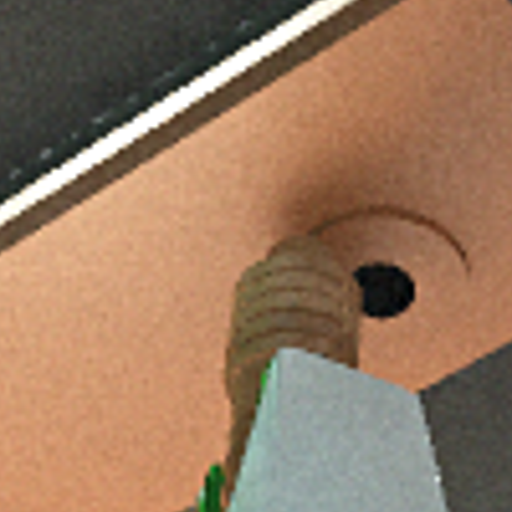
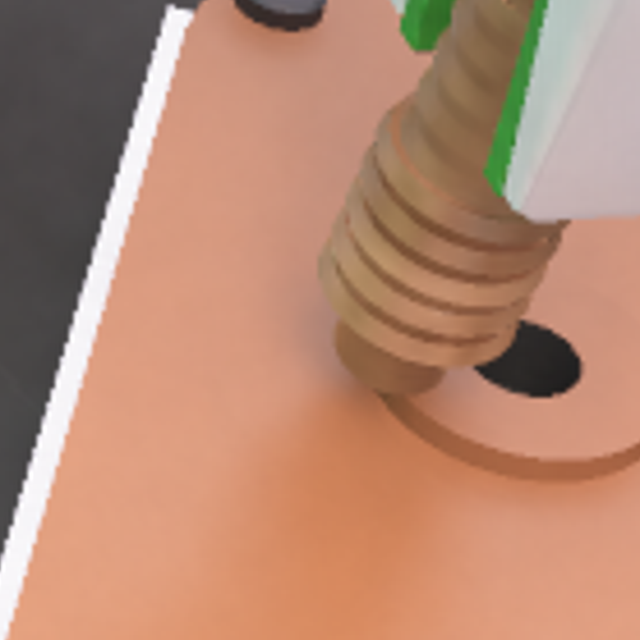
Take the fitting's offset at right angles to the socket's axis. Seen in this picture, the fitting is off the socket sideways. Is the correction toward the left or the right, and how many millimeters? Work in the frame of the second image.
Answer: Toward the right, 8.1 mm
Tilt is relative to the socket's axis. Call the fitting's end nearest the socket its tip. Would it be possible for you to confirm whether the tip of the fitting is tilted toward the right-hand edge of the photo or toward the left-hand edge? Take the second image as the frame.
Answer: It is tilted toward the left-hand edge.
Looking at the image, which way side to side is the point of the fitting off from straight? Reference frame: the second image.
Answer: Left
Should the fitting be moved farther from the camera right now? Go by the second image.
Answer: Yes
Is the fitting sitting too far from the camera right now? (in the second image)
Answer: No
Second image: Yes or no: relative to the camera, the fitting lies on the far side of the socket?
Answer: No
